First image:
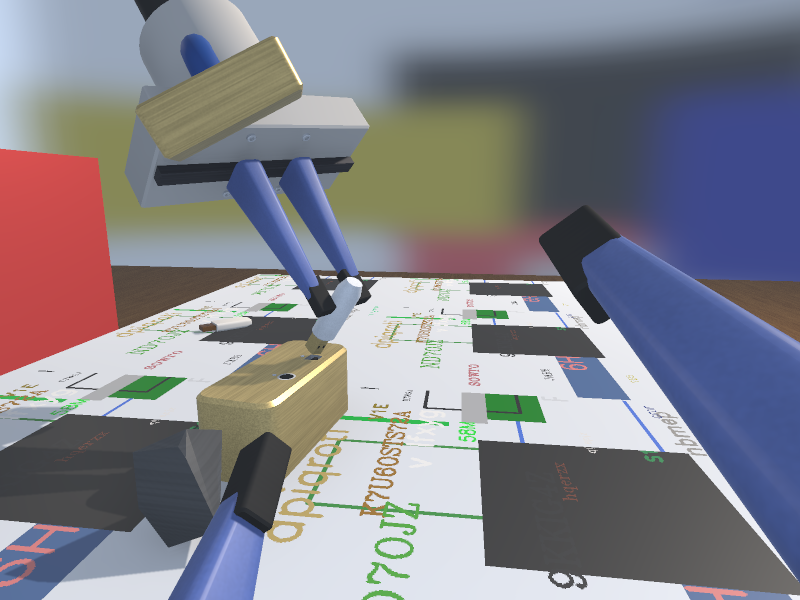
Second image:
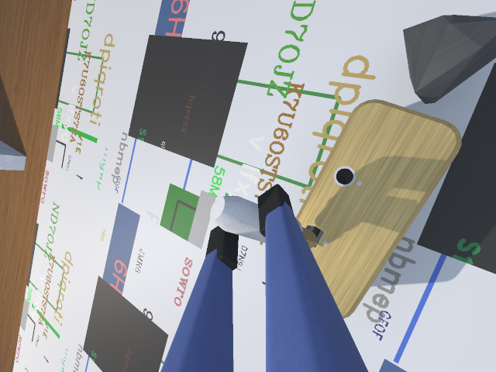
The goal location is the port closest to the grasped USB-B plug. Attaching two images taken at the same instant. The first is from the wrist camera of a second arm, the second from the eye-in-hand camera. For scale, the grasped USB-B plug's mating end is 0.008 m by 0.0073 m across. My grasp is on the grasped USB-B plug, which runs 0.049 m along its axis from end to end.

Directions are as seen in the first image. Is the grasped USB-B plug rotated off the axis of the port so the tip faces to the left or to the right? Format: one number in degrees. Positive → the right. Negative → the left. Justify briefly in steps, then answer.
Tip at (313, 349)
30 mm back along its center line: (338, 309)
If it were straight, that would be at (311, 296)
The difference has a component of 25.5 px to the right
At about 1.89 px/mm, that's 25.5 / 1.89 = 13.5 mm
Its rear end leans asin(13.5 / 30) = 27° that way, so its tip points to the left
=> -27

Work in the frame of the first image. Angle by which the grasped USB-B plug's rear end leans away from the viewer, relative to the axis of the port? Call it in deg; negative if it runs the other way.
-22

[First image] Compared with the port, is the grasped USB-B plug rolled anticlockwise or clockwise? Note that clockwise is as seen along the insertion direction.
clockwise

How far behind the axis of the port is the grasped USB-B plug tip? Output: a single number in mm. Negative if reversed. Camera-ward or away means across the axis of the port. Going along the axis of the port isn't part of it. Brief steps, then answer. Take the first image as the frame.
The first image: tip at (313, 349), port at (313, 357)
The second image: tip at (309, 240), port at (311, 235)
Let g be the gap along the axis, d the offset away from the first image's camera, and s the offset to the right in the first image
s ≈ 0.0 mm
In the first image it looks 4.3 mm out along the axis: 0.95 g + 0.32 d = 4.3
In the second image it looks 1.3 mm across the axis (down is positive): 0.75 d - 0.66 s = 1.3
Solving: g = 3.9 mm, d = 1.7 mm
=> +1.7
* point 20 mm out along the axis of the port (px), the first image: (312, 322)
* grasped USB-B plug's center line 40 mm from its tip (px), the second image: (237, 215)
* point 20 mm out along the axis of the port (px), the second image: (299, 244)
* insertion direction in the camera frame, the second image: [0.47, -0.01, 0.88]
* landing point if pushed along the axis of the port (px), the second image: (311, 239)
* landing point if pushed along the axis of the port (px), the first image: (313, 356)
